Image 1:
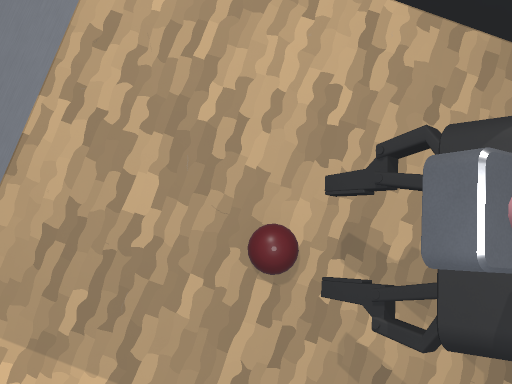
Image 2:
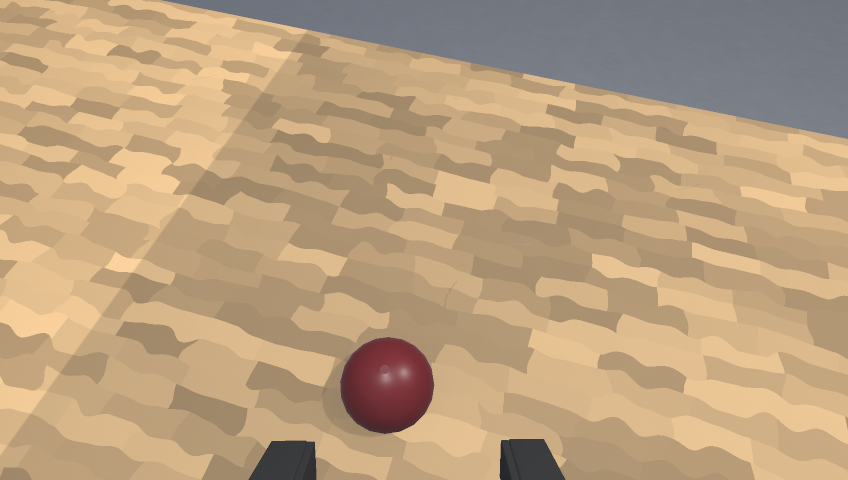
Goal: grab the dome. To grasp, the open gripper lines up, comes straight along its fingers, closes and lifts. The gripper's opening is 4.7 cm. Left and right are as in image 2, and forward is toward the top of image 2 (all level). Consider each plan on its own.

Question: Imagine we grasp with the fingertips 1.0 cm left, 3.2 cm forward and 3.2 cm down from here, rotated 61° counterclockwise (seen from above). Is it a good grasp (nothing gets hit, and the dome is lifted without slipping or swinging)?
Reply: Yes.

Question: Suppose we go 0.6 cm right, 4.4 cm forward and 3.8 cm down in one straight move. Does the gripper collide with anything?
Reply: Yes.
